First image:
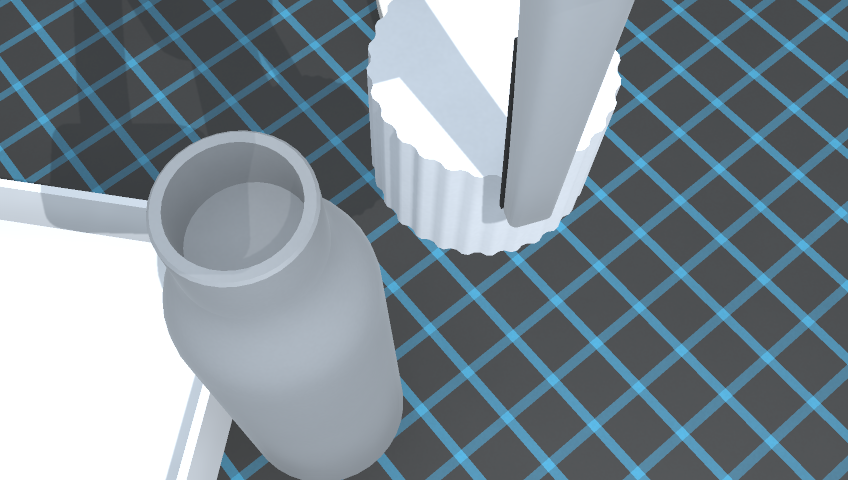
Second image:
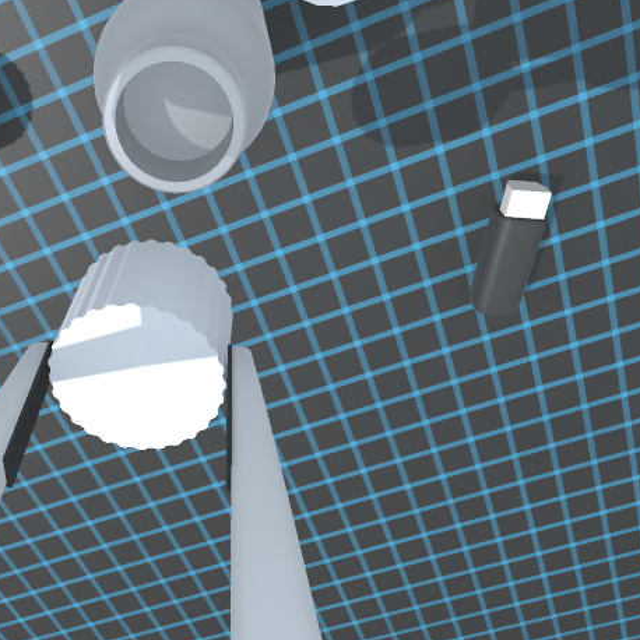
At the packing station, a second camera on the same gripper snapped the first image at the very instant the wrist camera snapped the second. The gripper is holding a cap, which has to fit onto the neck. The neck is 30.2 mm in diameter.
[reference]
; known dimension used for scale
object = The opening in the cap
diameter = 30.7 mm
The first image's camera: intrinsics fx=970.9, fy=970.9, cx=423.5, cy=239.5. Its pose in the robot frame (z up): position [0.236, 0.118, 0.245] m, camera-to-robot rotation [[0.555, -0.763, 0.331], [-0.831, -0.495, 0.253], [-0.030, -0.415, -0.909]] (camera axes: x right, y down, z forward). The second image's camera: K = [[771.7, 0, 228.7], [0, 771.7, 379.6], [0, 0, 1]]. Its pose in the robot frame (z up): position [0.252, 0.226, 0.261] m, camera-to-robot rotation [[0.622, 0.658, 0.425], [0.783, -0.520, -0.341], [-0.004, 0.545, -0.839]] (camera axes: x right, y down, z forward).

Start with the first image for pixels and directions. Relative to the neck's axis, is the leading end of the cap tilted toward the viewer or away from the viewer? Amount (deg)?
away, 3 degrees
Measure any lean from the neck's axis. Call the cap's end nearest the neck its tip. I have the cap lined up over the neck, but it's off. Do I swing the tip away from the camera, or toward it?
Toward the camera.
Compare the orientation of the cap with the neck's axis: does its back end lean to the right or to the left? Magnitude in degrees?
right, 3 degrees
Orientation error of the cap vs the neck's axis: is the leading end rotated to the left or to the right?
left
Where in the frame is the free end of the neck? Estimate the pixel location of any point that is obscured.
(232, 204)
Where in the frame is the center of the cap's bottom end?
(479, 156)
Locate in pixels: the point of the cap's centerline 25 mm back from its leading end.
(491, 77)
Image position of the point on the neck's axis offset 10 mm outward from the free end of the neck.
(219, 176)
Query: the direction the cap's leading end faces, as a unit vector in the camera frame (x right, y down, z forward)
[-0.02, 0.38, 0.92]
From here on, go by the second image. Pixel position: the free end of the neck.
(174, 124)
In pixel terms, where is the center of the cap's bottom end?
(155, 311)
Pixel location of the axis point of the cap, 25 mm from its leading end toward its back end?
(139, 371)
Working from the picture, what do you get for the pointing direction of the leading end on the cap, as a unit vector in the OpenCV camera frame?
[0.06, -0.58, 0.82]
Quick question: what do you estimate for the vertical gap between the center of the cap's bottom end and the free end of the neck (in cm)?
0.26 cm
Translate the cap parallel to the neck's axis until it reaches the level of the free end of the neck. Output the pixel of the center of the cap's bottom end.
(156, 306)
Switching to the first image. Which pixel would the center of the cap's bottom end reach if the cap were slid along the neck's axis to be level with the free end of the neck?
(478, 163)
